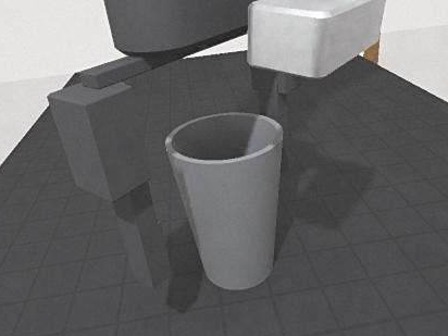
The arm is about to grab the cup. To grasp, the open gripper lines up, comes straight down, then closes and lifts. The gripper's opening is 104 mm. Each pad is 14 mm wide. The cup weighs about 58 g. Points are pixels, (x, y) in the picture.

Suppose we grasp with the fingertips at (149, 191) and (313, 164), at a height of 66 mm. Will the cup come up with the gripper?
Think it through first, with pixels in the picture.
Way in: clear.
The fingers overlap it by 32 mm from their tips.
Width at the pads: 66 mm
Once gripped, the pads press on it head-on.
Weight: about 58 g
Center of mass: (232, 207), 5 mm horizontally from the middle of where it's gripped
The pads can hold that.
Answer: Yes
